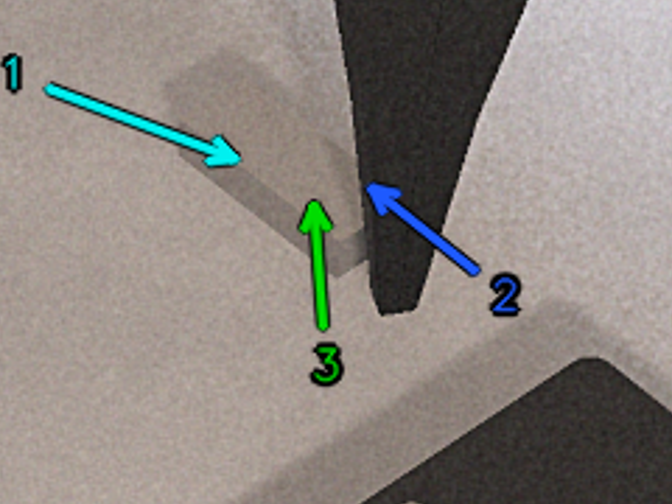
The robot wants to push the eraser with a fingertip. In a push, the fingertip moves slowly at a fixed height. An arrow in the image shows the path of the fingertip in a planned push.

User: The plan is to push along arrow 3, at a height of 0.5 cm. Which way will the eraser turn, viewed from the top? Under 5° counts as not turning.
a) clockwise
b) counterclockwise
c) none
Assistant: b
